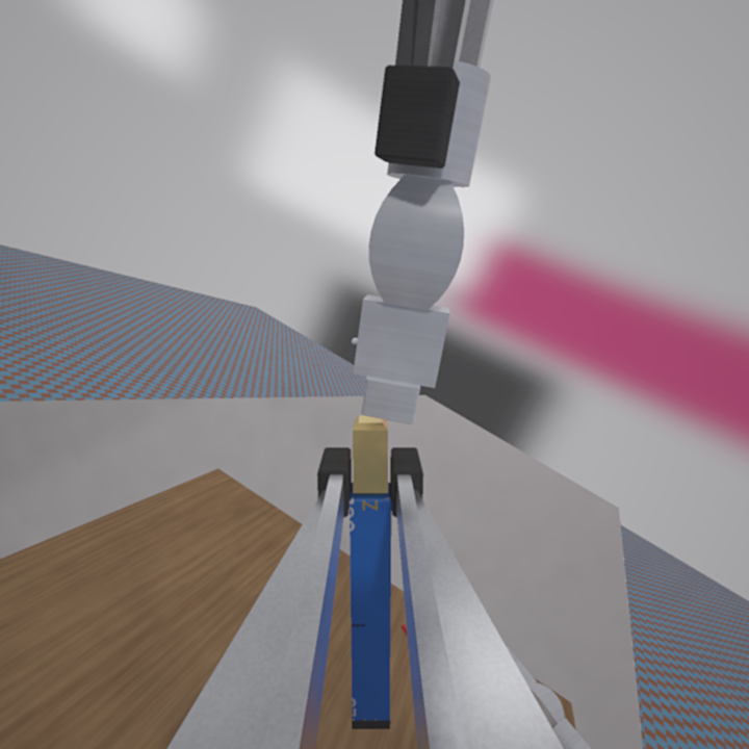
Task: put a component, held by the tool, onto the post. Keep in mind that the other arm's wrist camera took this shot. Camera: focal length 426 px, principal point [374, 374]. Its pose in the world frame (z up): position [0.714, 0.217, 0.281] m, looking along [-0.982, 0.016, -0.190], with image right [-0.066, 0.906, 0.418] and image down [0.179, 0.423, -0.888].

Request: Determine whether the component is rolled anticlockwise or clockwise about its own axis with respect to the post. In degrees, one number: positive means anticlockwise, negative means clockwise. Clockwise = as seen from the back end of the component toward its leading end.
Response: -7
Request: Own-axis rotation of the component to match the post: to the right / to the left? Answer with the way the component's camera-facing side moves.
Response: right
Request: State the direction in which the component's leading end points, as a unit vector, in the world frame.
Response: [-0.14, 0.27, -0.95]
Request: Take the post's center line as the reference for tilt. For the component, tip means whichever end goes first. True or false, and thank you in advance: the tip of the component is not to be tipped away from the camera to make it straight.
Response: True
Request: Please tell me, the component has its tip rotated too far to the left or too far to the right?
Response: Too far to the left.
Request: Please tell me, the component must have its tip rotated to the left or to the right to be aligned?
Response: To the right.
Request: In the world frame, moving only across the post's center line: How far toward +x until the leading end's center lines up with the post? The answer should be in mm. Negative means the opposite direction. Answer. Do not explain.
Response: 1
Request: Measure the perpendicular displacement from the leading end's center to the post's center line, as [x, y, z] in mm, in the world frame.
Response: [0.5, -5.5, -2.5]
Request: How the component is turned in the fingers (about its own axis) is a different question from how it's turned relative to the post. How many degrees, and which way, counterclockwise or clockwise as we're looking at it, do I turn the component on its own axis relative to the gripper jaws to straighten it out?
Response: 13 degrees clockwise
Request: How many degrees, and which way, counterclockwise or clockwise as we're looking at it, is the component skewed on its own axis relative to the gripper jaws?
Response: 13 degrees counterclockwise
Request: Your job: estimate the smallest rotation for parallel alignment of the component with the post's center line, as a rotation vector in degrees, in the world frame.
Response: [9, -6, -3]
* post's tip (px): [370, 419]
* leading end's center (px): [389, 410]
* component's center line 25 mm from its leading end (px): [401, 335]
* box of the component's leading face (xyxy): [360, 396, 415, 425]
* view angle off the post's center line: 73°
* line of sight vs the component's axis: 67°
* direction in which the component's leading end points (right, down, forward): [-0.14, 0.94, 0.32]
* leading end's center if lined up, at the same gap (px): [370, 410]
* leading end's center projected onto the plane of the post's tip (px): [389, 419]
